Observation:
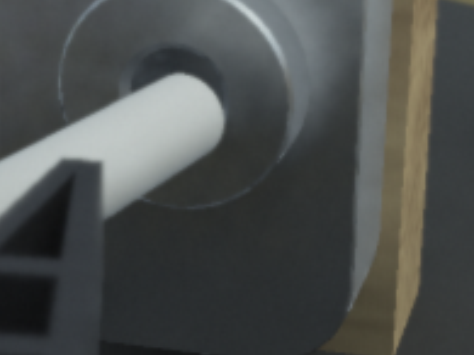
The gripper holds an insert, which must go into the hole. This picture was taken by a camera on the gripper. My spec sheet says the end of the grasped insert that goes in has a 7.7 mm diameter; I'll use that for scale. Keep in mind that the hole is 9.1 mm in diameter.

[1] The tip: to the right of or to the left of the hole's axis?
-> Right

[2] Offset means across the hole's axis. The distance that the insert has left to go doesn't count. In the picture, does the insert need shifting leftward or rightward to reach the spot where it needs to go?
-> It needs shifting leftward.

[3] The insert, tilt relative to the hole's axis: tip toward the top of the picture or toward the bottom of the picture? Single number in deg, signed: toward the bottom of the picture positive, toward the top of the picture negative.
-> +0.8

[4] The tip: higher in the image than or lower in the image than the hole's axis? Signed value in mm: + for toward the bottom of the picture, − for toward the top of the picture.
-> -0.1

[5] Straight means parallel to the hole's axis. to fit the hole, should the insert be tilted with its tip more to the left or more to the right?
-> left

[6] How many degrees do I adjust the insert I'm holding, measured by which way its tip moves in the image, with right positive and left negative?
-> -11.3°
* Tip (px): (185, 115)
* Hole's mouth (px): (173, 96)
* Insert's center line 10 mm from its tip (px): (117, 155)
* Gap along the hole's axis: 5.1 mm
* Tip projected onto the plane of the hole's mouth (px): (205, 96)
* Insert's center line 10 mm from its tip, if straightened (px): (139, 158)
